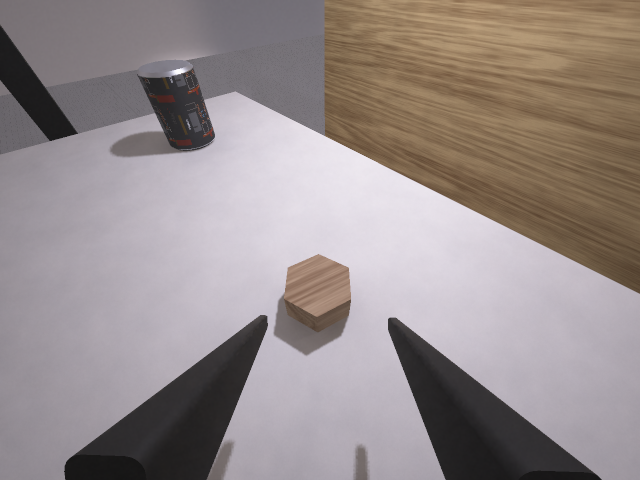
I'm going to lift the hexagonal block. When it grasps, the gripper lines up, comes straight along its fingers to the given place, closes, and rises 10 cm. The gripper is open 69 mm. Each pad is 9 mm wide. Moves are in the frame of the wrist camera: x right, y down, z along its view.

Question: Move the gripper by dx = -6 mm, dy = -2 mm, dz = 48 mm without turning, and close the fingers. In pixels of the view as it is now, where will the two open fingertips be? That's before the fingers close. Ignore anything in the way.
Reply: [271, 299] and [362, 301]

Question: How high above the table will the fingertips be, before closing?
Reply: 31 mm

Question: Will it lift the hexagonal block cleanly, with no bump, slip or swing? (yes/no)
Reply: no

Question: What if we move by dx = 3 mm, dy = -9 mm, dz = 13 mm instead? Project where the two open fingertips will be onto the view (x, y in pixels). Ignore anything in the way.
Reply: [277, 300] and [387, 302]

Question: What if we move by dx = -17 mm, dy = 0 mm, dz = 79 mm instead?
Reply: [266, 293] and [344, 294]
